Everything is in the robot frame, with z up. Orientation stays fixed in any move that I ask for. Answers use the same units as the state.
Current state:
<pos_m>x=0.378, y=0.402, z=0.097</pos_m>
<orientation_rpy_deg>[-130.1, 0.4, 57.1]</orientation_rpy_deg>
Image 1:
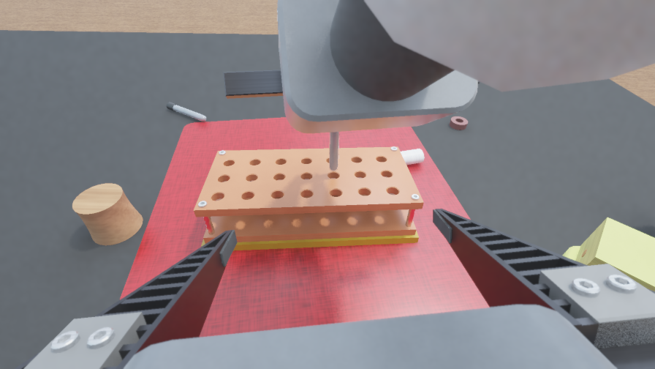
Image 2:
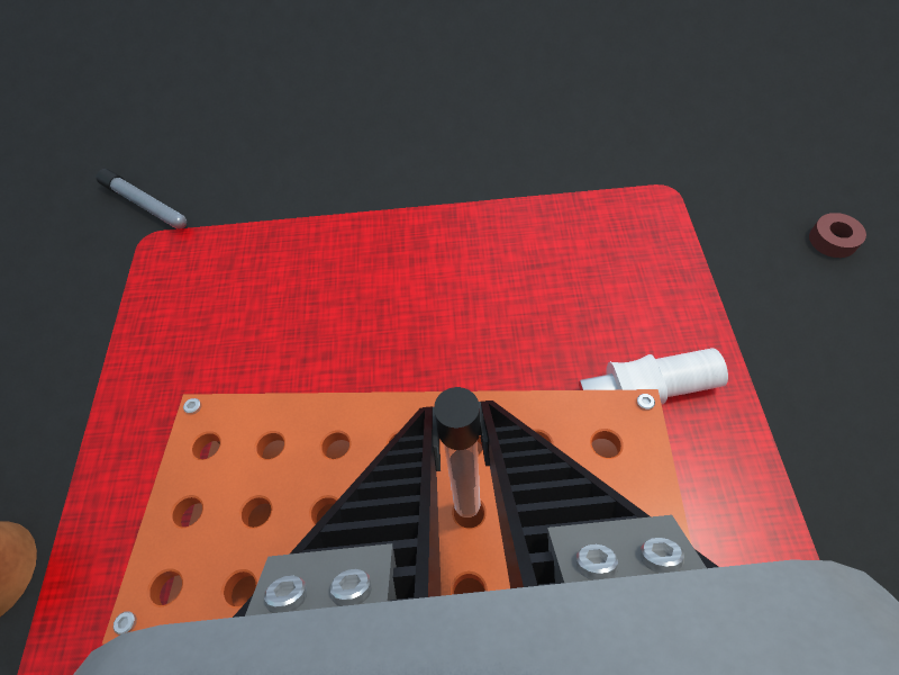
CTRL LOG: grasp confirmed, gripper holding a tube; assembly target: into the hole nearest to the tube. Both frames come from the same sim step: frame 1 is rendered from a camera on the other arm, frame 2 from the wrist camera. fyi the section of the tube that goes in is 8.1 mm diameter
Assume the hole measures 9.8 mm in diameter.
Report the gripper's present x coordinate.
0.378 m
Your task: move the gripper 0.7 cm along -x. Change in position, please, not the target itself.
x=-0.007, y=0.000, z=0.000
